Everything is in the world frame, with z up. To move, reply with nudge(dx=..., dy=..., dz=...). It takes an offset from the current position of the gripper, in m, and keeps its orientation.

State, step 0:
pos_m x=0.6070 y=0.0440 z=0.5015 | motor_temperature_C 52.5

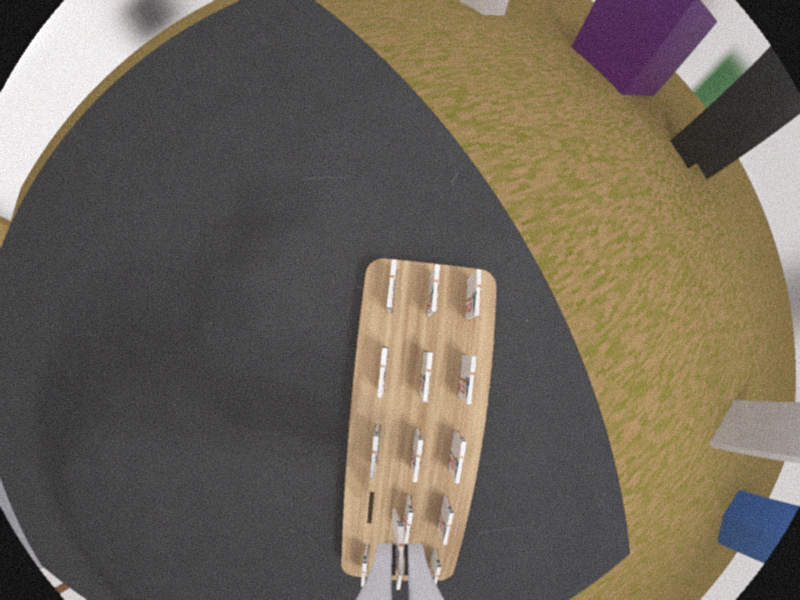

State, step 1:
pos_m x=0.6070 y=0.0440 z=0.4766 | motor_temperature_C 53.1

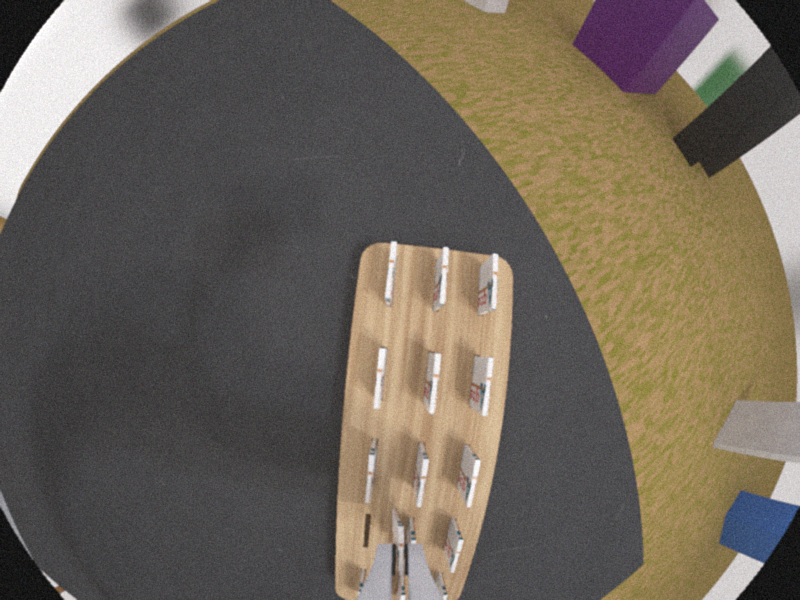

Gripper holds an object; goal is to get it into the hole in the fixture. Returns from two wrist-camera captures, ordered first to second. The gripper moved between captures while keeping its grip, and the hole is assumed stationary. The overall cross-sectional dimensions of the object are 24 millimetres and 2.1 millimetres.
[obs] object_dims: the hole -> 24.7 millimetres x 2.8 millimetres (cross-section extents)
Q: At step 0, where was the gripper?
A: x=0.6070 y=0.0440 z=0.5015
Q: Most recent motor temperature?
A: 53.1 C
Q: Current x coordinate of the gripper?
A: 0.6070 m
